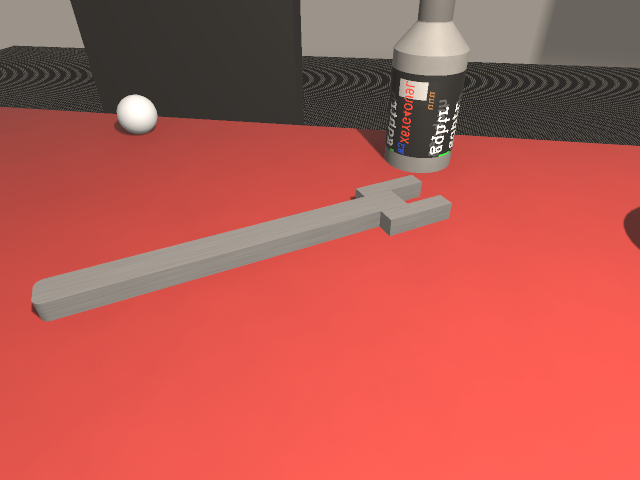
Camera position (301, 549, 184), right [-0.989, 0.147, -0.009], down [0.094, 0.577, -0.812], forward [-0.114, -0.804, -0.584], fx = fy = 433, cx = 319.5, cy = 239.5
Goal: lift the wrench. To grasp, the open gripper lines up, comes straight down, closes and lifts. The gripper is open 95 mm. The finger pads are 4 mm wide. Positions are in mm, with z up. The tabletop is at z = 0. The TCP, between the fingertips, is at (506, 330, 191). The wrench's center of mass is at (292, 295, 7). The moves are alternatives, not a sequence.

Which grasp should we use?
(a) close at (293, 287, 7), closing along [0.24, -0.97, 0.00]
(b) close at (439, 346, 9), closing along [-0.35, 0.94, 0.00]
(a)

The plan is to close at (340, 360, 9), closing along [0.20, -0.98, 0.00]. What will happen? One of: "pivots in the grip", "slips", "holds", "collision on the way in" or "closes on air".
collision on the way in

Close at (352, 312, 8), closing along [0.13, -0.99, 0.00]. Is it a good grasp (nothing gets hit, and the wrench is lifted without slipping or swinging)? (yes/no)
no

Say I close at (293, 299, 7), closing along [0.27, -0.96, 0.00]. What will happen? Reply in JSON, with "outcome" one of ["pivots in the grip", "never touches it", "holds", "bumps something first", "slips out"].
{"outcome": "holds"}

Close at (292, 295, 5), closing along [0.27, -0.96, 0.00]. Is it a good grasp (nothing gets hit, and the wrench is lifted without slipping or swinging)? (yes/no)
yes

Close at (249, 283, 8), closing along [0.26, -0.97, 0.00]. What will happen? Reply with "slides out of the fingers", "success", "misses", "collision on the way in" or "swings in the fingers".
swings in the fingers

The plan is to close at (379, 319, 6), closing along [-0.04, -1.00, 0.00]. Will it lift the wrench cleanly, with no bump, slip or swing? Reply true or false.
false

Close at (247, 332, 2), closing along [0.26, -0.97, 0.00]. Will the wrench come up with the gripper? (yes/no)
no
